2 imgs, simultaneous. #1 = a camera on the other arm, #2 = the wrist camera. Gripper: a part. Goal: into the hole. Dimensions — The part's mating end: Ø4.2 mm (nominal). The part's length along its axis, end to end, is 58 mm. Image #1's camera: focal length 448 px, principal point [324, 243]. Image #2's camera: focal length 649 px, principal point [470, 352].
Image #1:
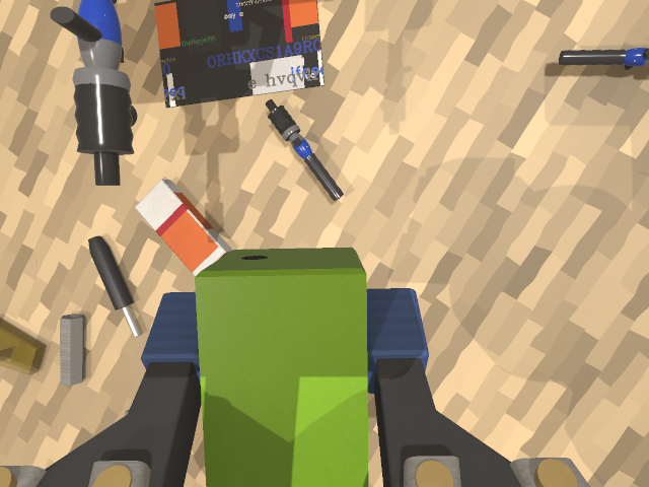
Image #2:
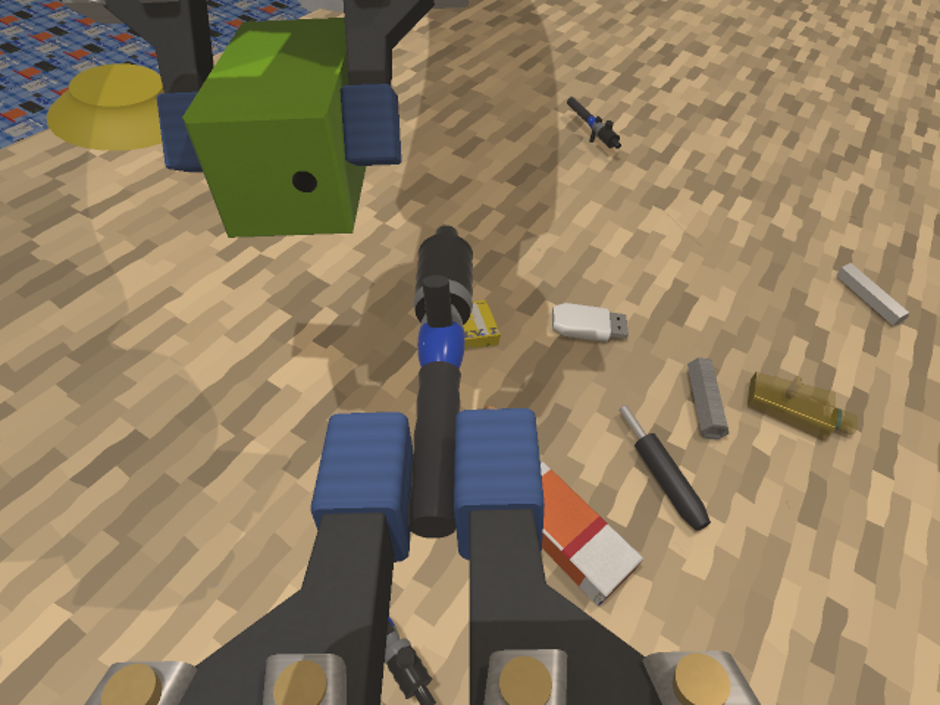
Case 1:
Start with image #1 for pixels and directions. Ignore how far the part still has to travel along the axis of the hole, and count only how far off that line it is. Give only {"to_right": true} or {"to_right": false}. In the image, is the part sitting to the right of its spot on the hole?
{"to_right": false}
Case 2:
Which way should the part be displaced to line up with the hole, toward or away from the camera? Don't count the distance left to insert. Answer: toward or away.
toward
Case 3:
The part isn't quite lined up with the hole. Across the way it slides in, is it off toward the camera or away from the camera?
away
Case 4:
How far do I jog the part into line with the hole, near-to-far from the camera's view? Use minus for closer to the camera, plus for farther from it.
-12.1 mm
